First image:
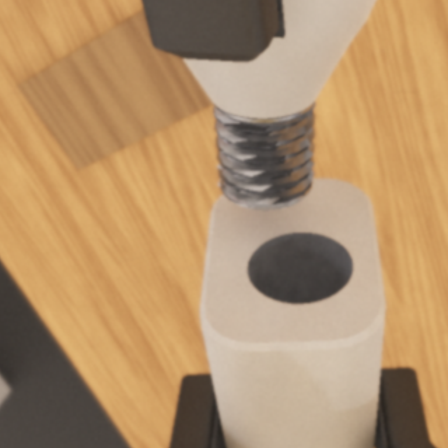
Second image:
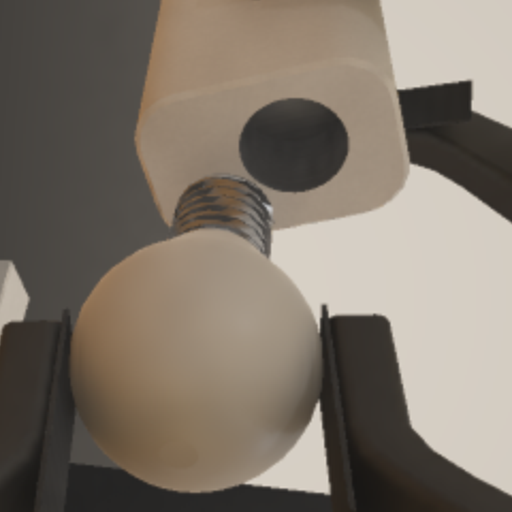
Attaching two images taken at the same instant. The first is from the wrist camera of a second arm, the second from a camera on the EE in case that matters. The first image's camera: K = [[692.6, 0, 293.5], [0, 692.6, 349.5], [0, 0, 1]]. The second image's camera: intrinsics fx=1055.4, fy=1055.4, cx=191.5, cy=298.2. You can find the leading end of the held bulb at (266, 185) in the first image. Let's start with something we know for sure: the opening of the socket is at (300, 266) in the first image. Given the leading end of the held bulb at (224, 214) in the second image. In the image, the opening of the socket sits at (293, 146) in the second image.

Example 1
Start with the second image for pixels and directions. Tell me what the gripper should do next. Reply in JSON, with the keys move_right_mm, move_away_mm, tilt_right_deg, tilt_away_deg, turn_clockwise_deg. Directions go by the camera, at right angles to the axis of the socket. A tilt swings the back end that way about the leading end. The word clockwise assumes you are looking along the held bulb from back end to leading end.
{"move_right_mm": 9.3, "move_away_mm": -7.1, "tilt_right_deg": 4, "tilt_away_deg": 2, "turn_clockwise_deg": 0}
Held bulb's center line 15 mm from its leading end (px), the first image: (263, 85)
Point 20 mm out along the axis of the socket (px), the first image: (294, 142)
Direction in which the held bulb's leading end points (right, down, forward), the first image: [0.00, 0.70, 0.71]
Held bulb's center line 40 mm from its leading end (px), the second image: (186, 416)
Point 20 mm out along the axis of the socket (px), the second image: (295, 232)
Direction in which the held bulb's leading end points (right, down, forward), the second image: [0.13, -0.61, 0.78]
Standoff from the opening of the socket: 6.2 mm
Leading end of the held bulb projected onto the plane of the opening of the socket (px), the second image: (226, 189)
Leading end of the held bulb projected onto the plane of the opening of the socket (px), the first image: (269, 219)
